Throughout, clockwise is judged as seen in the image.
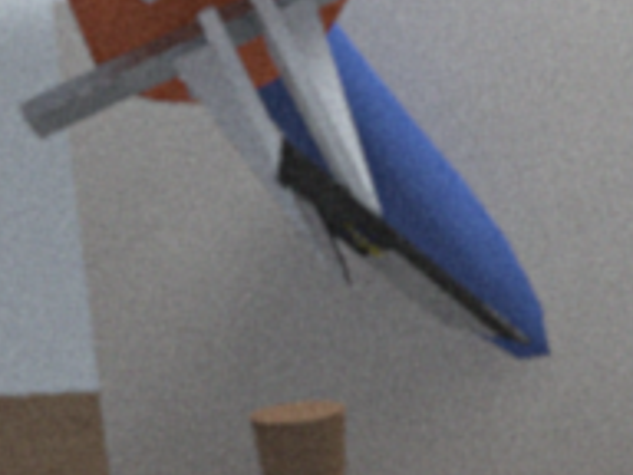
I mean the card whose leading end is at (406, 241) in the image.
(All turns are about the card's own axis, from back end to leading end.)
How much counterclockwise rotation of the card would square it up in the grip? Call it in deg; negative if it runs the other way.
-25.3
